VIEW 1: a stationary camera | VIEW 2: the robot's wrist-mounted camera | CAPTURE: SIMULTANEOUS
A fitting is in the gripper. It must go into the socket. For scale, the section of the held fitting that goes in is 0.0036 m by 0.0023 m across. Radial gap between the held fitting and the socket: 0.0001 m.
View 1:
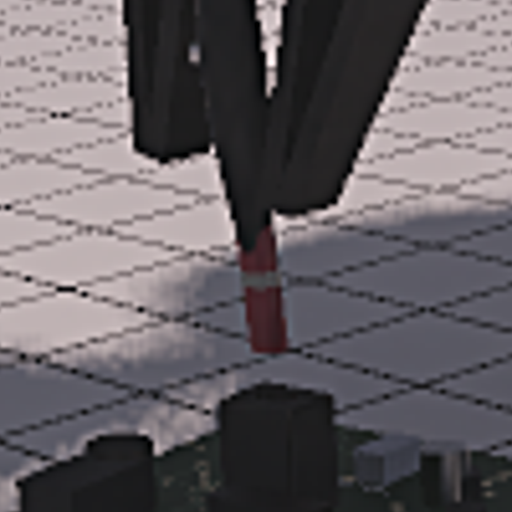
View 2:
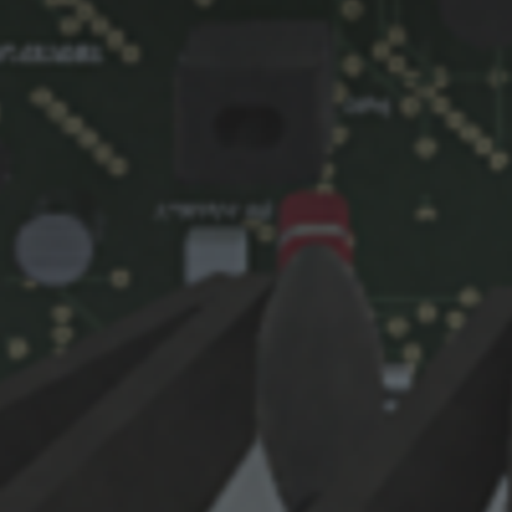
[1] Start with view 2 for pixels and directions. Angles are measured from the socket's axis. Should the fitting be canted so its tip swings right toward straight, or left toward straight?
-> Right
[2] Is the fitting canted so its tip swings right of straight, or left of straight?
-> Left
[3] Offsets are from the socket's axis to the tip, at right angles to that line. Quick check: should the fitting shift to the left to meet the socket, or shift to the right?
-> It should shift to the left.
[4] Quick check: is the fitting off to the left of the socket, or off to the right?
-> It's off to the right.
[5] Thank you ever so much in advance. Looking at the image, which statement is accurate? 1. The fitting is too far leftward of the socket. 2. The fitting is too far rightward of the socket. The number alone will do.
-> 2
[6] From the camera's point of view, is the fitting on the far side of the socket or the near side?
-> The far side
